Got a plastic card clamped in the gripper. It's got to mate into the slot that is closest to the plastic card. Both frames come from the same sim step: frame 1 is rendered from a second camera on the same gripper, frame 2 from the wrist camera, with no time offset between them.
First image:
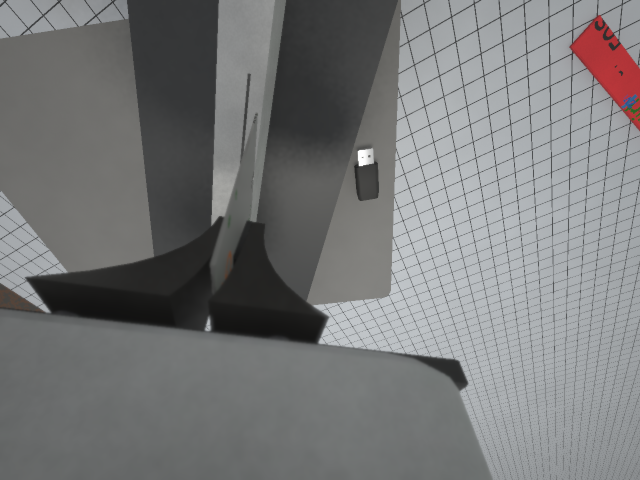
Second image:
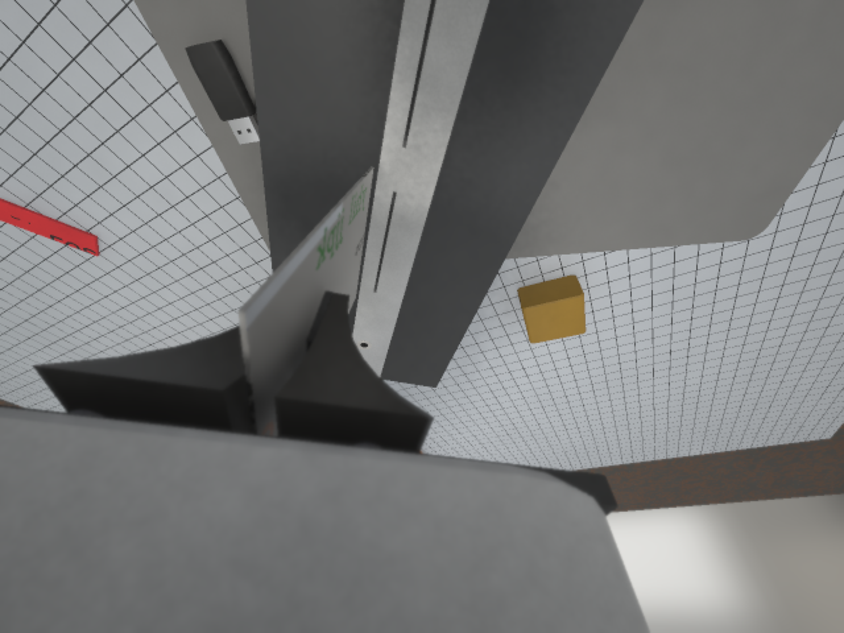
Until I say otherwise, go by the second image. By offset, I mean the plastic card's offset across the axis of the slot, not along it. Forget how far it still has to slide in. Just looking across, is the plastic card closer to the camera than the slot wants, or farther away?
closer

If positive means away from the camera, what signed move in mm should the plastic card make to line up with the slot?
+11.6 mm

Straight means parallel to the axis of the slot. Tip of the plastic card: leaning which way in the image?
Right

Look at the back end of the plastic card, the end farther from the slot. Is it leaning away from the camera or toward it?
Toward it

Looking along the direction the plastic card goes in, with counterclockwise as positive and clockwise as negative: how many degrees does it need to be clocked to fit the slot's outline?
-2°

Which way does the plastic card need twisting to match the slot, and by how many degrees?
Clockwise, 2°

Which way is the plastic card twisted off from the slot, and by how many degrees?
Counterclockwise, 2°

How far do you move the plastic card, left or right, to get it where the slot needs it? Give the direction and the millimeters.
9.0 mm right

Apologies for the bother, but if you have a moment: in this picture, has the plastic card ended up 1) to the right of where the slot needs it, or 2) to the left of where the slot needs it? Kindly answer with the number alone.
2
